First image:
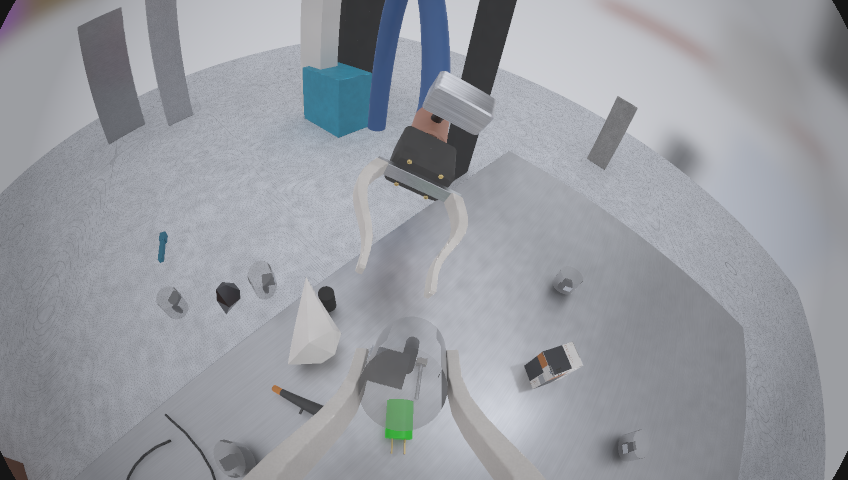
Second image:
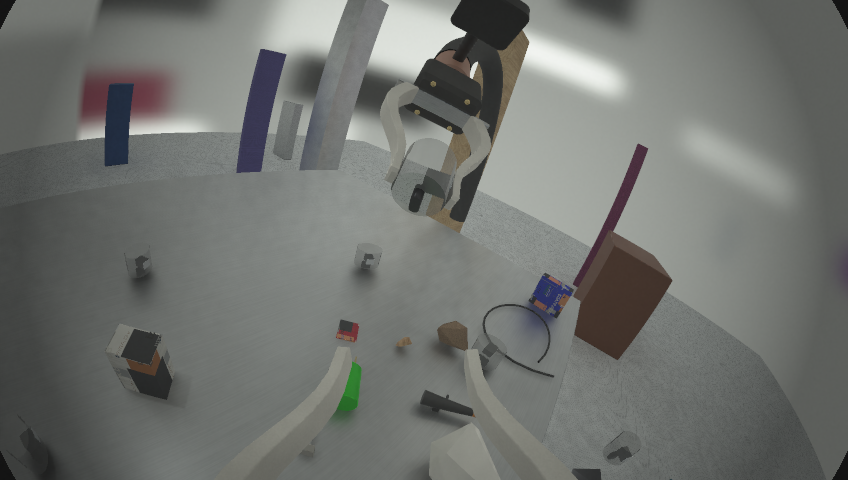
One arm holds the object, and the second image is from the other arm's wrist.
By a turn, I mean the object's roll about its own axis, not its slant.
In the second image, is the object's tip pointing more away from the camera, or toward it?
Toward

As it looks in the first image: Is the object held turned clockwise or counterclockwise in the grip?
Clockwise
